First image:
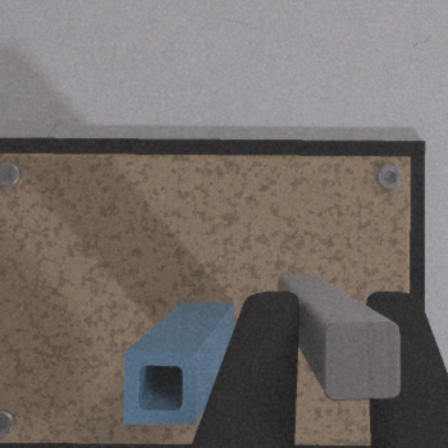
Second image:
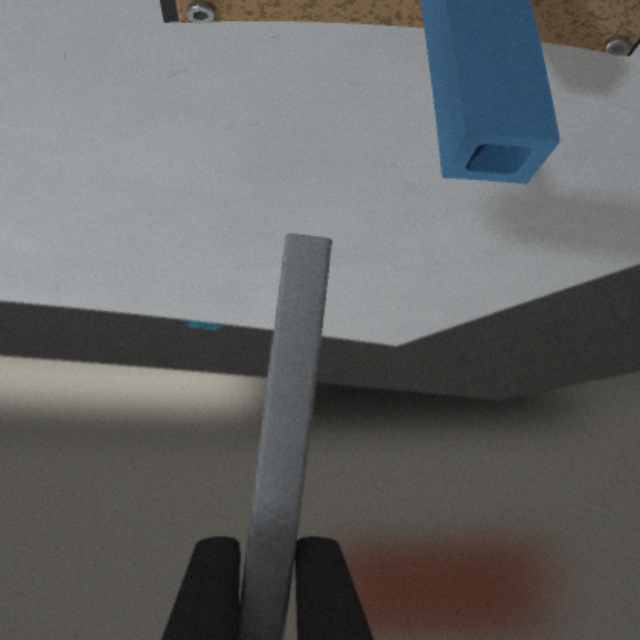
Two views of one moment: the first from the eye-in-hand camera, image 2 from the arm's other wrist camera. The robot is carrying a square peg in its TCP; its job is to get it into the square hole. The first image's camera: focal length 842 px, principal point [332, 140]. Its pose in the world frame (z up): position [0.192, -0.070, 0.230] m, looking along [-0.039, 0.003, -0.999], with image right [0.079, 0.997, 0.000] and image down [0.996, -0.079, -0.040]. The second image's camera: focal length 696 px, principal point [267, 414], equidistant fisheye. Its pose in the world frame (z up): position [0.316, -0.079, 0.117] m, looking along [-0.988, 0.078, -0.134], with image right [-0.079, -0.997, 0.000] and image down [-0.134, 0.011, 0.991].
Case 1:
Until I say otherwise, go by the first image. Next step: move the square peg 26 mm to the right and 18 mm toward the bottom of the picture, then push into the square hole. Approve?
No. That move goes the wrong way. Tilt the square peg's back end 7.1° to the left and 3.3° toward the bottom of the picture, pivoting on its leading end. Shift the square peg 26 mm to the left and 18 mm toward the bottom of the picture. Then guide it straight in.
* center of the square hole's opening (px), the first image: [160, 387]
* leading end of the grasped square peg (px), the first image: [297, 294]
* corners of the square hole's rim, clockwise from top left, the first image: [138, 365], [182, 366], [181, 410], [138, 409]
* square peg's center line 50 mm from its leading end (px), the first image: [331, 328]
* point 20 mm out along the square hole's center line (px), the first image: [135, 418]
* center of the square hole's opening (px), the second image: [499, 159]
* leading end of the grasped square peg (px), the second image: [308, 242]
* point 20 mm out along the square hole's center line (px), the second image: [514, 293]
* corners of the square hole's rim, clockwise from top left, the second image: [479, 143], [535, 148], [516, 175], [463, 170]
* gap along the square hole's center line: 6 mm
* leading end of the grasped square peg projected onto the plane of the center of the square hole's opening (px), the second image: [307, 206]
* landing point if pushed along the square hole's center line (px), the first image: [299, 289]

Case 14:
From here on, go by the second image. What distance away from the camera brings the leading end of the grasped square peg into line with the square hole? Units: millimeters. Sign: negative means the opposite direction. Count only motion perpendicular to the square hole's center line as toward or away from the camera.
-13

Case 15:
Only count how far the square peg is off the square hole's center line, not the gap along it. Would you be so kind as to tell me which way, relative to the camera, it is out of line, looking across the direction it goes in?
Away from the camera
